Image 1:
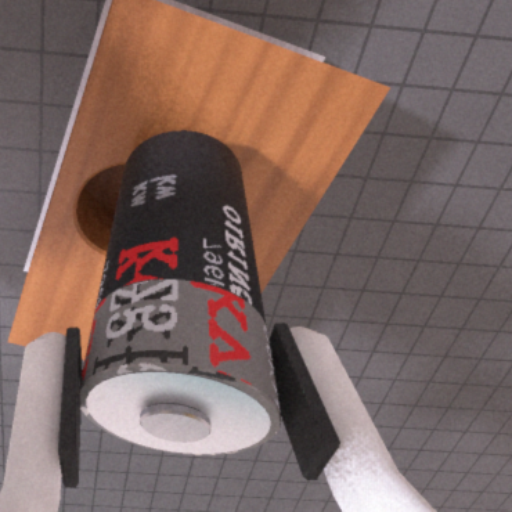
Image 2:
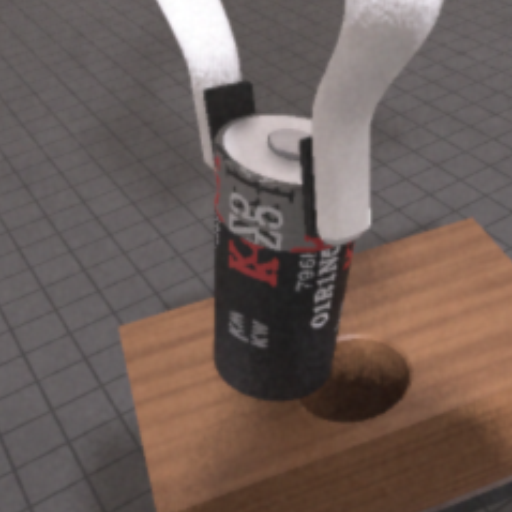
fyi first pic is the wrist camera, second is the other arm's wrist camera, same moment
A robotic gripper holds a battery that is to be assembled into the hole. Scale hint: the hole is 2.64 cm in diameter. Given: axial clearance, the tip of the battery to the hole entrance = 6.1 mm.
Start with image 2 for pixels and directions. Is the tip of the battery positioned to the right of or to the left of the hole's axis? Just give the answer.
left

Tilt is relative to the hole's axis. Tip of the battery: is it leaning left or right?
Left.

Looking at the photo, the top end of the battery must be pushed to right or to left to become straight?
left

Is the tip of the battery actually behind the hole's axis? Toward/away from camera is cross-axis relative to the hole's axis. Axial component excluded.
yes

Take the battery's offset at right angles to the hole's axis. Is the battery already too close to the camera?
No
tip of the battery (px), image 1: [181, 179]
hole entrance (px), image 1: [128, 213]
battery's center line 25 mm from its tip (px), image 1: [179, 266]
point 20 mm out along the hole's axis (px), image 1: [132, 262]
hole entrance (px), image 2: [351, 375]
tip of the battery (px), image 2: [273, 360]
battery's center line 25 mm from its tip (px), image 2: [282, 268]
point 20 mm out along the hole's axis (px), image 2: [339, 309]
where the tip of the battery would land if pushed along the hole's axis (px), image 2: [279, 378]
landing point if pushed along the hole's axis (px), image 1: [177, 168]

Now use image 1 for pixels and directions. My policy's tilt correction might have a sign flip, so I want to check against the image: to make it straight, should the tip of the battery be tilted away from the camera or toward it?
The tip should be tilted away from the camera.

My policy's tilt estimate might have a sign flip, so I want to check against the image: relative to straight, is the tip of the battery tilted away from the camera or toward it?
The tip is tilted toward the camera.
